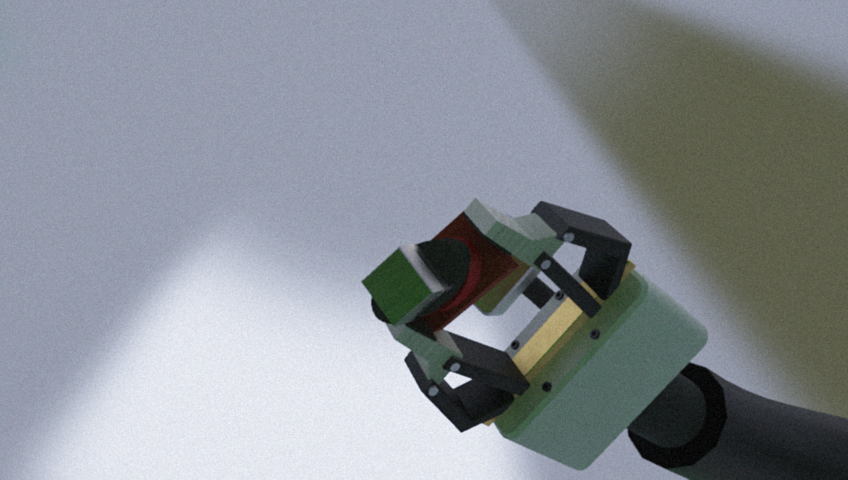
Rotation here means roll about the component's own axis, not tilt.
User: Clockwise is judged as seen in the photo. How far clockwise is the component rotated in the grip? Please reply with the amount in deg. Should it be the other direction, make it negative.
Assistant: 10

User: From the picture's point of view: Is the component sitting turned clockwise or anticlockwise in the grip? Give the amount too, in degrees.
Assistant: clockwise, 10 degrees

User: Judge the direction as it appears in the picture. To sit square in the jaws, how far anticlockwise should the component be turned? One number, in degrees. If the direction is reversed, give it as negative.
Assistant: 10

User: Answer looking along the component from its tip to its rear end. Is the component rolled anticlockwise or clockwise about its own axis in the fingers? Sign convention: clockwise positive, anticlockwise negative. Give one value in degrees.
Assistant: 10
